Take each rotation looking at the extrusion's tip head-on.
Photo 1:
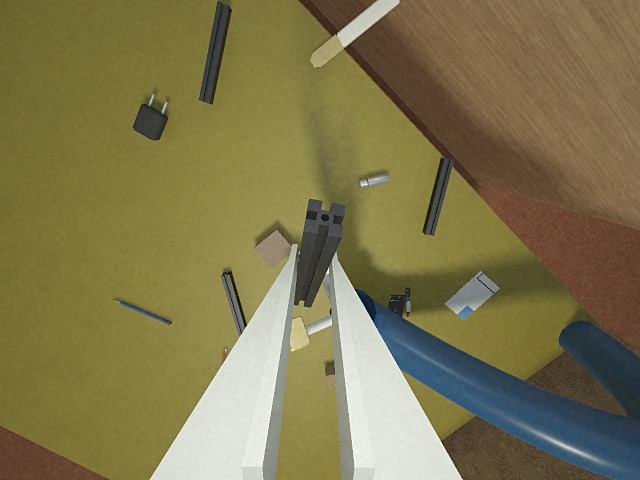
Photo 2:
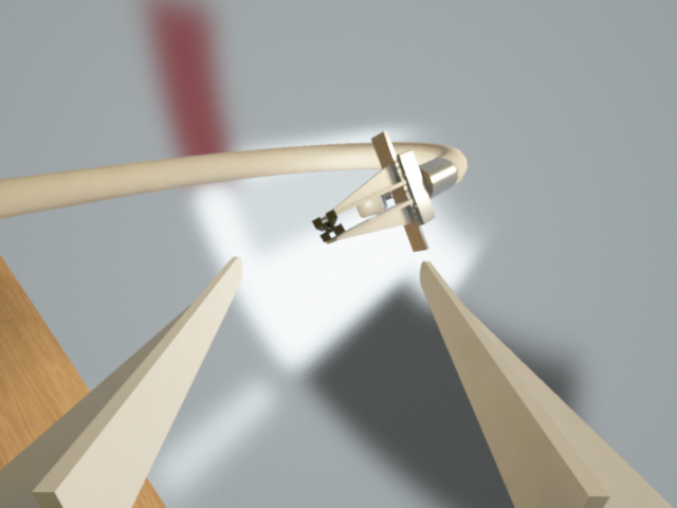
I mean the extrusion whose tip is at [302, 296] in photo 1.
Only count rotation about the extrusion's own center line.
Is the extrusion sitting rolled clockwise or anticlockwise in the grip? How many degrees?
7° anticlockwise
